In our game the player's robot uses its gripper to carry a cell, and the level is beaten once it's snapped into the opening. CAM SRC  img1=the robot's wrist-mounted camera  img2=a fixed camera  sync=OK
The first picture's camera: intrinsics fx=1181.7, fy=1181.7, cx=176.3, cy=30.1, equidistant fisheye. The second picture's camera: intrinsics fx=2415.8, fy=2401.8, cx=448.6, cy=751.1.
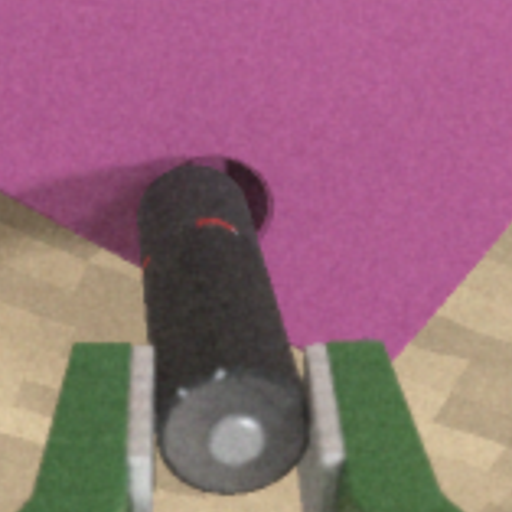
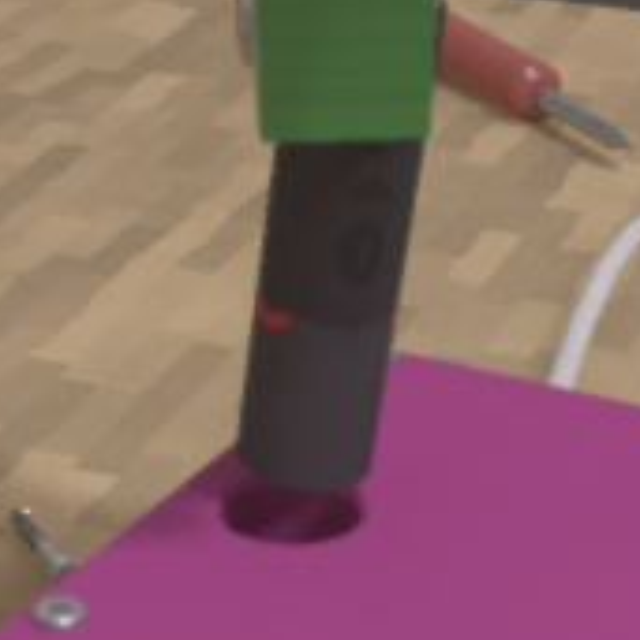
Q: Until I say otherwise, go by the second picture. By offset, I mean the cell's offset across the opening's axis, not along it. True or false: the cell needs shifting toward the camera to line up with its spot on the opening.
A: True

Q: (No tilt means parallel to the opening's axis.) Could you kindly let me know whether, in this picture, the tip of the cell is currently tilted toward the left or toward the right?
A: The tip is tilted toward the left.

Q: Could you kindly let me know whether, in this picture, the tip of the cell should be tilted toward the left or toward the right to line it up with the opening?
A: The tip should be tilted toward the right.

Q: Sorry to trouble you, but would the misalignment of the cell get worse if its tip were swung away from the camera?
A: Yes

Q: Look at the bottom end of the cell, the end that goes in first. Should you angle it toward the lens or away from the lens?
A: toward
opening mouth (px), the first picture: (213, 209)
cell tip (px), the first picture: (192, 215)
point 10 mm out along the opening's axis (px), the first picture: (215, 249)
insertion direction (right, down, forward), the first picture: [0.00, -0.36, 0.93]
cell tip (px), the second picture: (303, 459)
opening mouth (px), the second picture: (290, 508)
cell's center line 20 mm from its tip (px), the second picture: (328, 285)
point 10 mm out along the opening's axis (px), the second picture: (291, 420)
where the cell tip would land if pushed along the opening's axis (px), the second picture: (302, 495)
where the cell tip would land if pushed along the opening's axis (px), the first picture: (192, 199)

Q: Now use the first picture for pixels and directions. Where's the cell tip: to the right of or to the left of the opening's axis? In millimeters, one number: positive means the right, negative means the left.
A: -2.7

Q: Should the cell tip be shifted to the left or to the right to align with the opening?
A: right
